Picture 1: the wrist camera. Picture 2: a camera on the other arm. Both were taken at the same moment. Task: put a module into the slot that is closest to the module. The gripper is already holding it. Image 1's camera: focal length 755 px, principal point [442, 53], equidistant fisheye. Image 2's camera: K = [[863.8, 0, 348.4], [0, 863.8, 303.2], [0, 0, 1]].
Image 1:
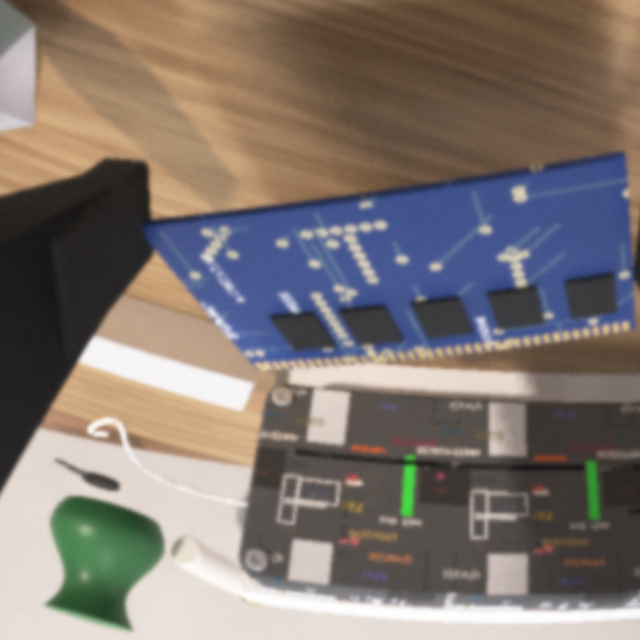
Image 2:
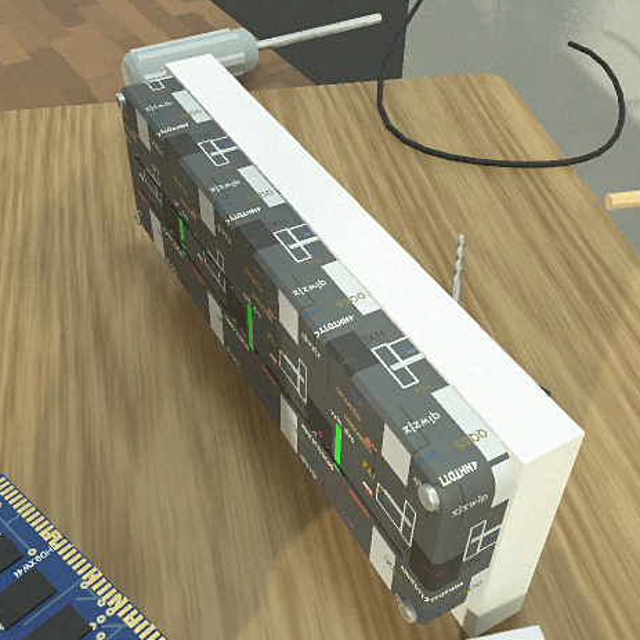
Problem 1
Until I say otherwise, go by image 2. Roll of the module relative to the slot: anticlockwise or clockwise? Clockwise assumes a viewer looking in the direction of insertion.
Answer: Anticlockwise
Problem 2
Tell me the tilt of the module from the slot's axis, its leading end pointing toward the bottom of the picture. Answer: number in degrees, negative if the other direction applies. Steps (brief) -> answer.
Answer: Leading end at [94, 566]
20 mm back along its center line: [21, 623]
If it were straight, that would be at [10, 605]
The difference has a component of 20.6 px toward the bottom of the picture
At about 4.39 px/mm, that's 20.6 / 4.39 = 4.7 mm
Its tail end leans asin(4.7 / 20) = 14° that way, so its leading end points toward the top of the picture
Final answer: -14
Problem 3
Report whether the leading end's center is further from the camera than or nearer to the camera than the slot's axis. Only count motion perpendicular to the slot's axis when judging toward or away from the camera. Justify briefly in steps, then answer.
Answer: Image 2: leading end at [94, 566], slot at [320, 442]
Image 1: leading end at [438, 354], slot at [440, 464]
Let g be the gap along the axis, d the offset away from image 2's camera, and s the offset downward in image 2
s ≈ 4.9 mm
In image 2 it looks 62.2 mm out along the axis: 0.95 g + 0.32 d = 62.2
In image 1 it looks 22.8 mm out along the axis: 0.34 g + 0.86 d + 0.38 s = 22.8
Solving: g = 66.1 mm, d = -1.8 mm
Final answer: Nearer
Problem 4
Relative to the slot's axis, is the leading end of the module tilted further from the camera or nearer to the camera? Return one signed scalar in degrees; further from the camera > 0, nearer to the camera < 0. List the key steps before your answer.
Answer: If it were straight, the module would be seen about 87° from end-on
It's seen about 78° from end-on
Its tail end leans 87 - 78 = 9° nearer to the camera, so its leading end points further from the camera
Final answer: +9
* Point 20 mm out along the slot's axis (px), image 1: [446, 439]
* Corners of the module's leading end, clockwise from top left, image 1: [267, 364], [625, 324], [626, 331], [266, 370]
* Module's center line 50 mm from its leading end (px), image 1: [367, 210]
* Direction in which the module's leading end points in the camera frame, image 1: [0.22, 0.75, 0.62]
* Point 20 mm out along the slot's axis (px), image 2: [255, 471]
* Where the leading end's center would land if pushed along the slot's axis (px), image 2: [330, 457]
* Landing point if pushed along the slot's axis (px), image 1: [422, 459]
